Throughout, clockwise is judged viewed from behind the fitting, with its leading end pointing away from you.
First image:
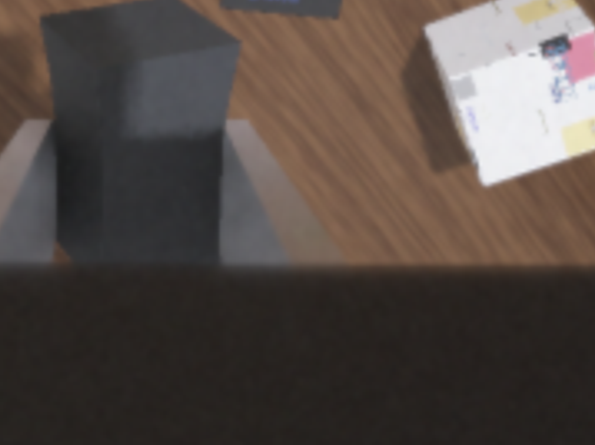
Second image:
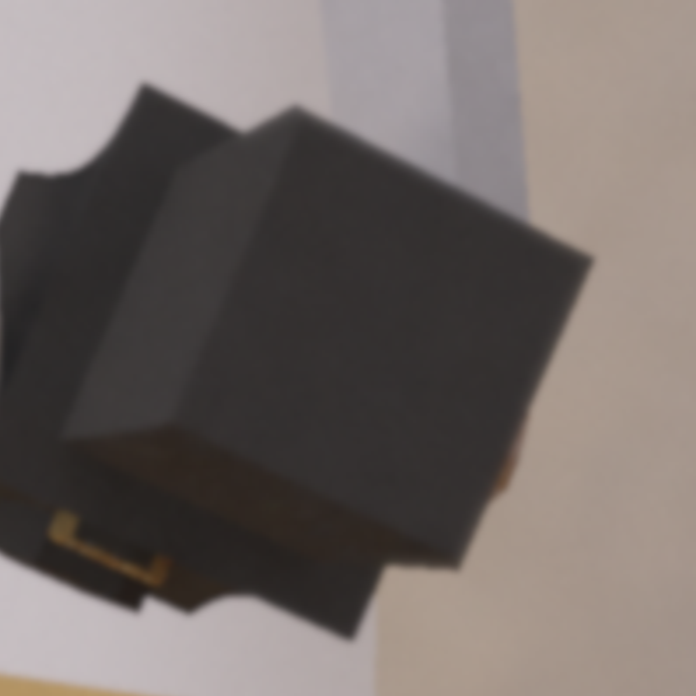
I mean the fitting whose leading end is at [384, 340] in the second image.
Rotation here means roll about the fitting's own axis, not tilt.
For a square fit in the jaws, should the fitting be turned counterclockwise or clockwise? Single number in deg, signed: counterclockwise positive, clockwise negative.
-25

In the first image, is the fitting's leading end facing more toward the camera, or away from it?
Away
